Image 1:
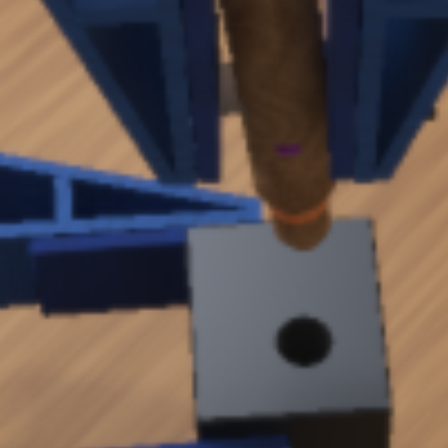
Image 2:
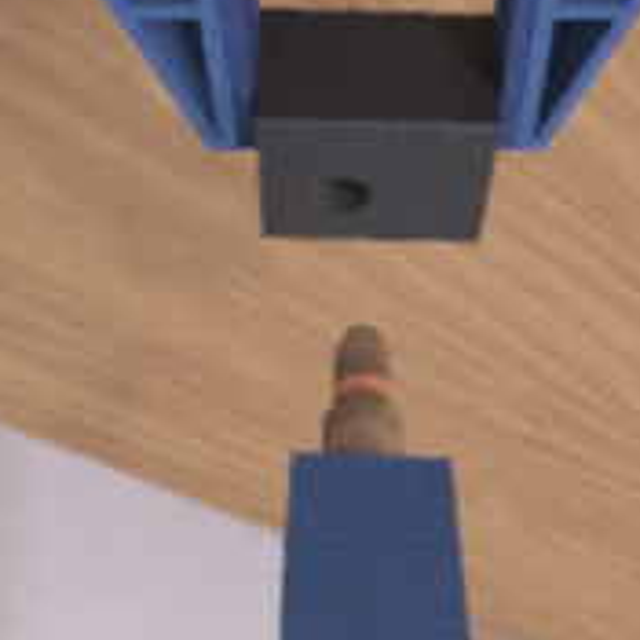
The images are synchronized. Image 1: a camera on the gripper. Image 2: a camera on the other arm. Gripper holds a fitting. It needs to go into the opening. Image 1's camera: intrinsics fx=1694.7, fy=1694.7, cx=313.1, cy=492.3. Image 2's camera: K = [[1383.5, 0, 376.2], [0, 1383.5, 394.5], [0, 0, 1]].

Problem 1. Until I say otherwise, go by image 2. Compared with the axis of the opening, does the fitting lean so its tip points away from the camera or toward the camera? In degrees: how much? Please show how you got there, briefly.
Tip at x=362, y=334
10 mm back along its center line: x=362, y=412
If it were straight, that would be at x=362, y=416
The difference has a component of 3.4 px toward the camera
At about 4.25 px/mm, that's 3.4 / 4.25 = 0.8 mm
Its back end leans asin(0.8 / 10) = 5° that way, so its tip points away from the camera
=> away, 5°
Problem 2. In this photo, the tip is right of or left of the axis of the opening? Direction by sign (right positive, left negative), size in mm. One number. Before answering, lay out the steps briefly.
Tip at x=362, y=334, opening at x=342, y=195
Gap along the axis ≈ 18.2 mm
Pushed straight in, it lands at x=362, y=196
Its miss has a component of 20.6 px right
Scale that way ≈ 8.71 px/mm
Offset = 20.6 / 8.71 = 2.4 mm
=> +2.4
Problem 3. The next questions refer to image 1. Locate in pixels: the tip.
x=303, y=236
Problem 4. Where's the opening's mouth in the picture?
x=304, y=341
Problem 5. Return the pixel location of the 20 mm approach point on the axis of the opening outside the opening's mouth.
x=304, y=246
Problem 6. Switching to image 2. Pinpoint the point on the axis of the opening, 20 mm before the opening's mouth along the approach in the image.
x=340, y=347
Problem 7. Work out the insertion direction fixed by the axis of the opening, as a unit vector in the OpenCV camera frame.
[0.00, -0.89, 0.46]
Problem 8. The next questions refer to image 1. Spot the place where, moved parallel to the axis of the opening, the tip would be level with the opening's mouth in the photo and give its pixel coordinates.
x=303, y=323
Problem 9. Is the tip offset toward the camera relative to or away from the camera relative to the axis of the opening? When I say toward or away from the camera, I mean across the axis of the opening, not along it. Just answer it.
away
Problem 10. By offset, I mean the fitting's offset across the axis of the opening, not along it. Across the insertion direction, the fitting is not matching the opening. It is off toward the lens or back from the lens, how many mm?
Back from the lens, 2.4 mm.
